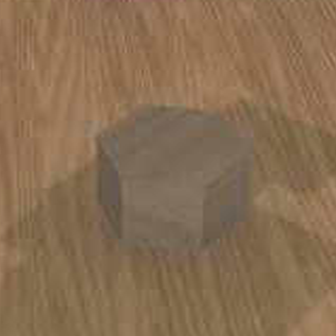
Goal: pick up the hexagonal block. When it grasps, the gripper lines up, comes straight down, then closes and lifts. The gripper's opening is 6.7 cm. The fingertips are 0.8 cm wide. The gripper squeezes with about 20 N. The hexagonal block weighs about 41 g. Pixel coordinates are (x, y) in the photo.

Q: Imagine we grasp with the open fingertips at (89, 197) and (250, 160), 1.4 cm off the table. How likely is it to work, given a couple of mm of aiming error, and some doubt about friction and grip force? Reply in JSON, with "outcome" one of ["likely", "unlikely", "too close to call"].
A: {"outcome": "likely"}
